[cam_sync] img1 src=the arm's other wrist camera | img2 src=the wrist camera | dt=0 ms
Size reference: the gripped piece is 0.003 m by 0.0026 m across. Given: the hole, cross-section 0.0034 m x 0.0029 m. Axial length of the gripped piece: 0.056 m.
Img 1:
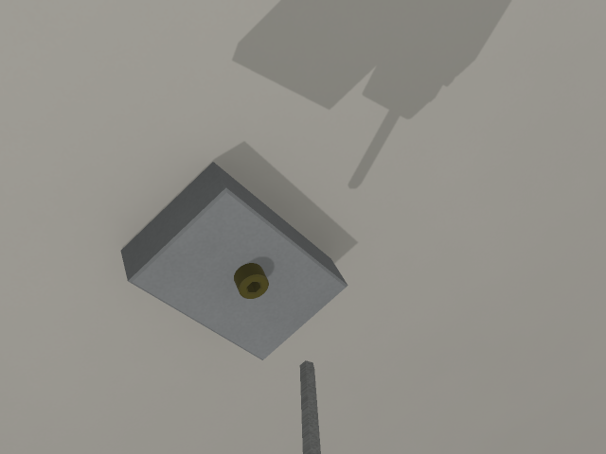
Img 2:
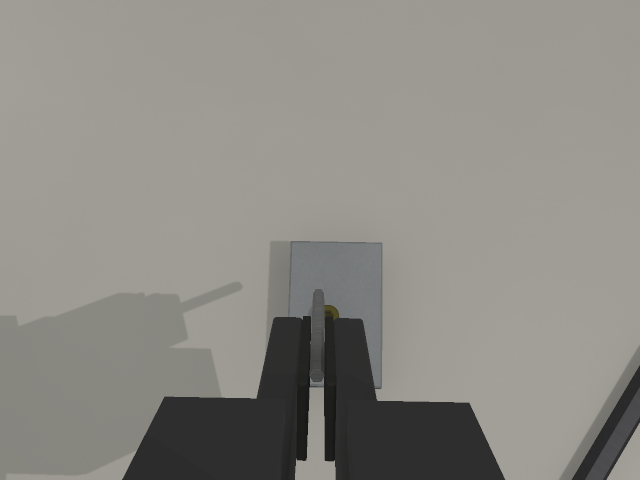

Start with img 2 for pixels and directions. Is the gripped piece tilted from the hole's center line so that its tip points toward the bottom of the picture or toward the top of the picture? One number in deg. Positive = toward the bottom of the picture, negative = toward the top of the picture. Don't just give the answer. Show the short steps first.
Tip at (318, 293)
50 mm back along its center line: (317, 364)
If it were straight, that would be at (310, 252)
The difference has a component of 108.9 px toward the bottom of the picture
At about 4.97 px/mm, that's 108.9 / 4.97 = 21.9 mm
Its tail end leans asin(21.9 / 50) = 26° that way, so its tip points toward the top of the picture
Answer: -26
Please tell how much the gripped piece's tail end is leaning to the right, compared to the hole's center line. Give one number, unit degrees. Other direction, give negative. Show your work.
Tip at (318, 293)
50 mm back along its center line: (317, 364)
If it were straight, that would be at (310, 252)
The difference has a component of 6.0 px to the right
At about 4.99 px/mm, that's 6.0 / 4.99 = 1.2 mm
Its tail end leans asin(1.2 / 50) = 1° that way, so its tip points to the left
Answer: 1
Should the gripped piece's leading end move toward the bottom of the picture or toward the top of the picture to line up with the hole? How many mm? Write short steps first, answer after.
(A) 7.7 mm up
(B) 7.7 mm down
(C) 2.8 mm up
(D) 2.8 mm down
Tip at (318, 293), hole at (327, 315)
Gap along the axis ≈ 24.7 mm
Pushed straight in, it lands at (321, 306)
Its miss has a component of 9.2 px toward the top of the picture
Scale that way ≈ 3.29 px/mm
Offset = 9.2 / 3.29 = 2.8 mm
Answer: D
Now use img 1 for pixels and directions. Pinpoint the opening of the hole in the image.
(254, 288)
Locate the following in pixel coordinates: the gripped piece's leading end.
(307, 366)
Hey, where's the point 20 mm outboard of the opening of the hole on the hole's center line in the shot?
(283, 351)
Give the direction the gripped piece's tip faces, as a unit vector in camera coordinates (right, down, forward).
[-0.01, -0.30, 0.95]
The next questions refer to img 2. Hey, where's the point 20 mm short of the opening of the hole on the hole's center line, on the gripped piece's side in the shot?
(326, 306)
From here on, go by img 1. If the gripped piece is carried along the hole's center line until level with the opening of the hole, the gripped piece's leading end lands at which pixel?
(268, 287)
